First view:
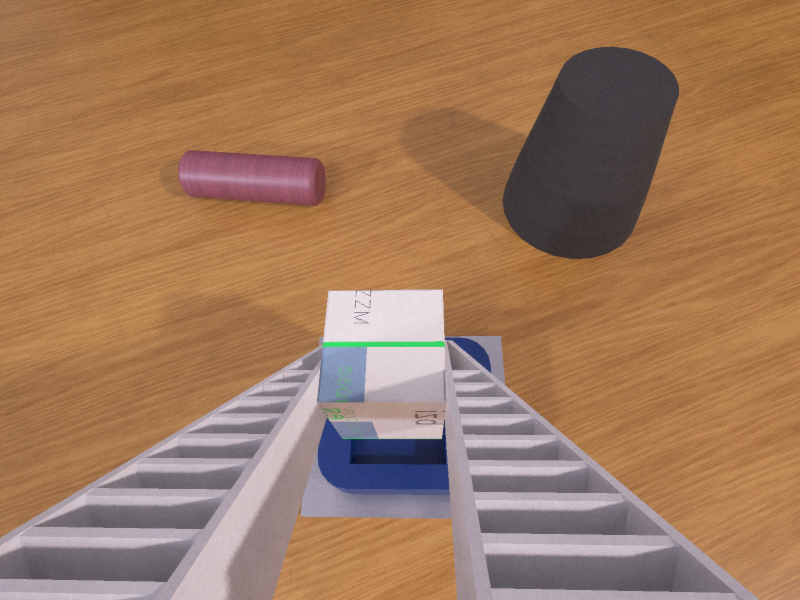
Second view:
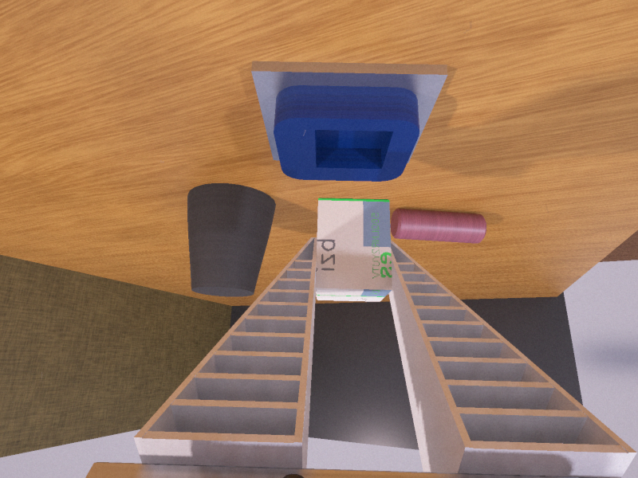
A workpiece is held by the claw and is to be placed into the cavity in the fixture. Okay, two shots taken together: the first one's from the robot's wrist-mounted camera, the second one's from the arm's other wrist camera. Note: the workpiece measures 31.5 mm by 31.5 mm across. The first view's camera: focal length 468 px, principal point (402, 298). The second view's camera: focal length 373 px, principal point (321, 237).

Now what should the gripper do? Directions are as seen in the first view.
It's lined up and straight, so slide it straight in.
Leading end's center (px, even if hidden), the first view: (393, 391)
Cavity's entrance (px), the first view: (398, 415)
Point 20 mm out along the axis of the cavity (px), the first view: (395, 401)
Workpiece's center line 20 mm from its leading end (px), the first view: (388, 370)
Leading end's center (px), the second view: (351, 211)
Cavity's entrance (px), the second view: (351, 151)
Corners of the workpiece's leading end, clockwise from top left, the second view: (319, 197), (387, 199), (378, 222), (320, 221)
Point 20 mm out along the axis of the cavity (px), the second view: (351, 186)
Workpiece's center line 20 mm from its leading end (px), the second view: (351, 250)
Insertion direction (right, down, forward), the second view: [0.03, -0.95, 0.30]
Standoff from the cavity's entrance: 33.1 mm
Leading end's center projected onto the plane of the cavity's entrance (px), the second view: (351, 150)
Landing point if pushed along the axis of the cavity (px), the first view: (398, 416)
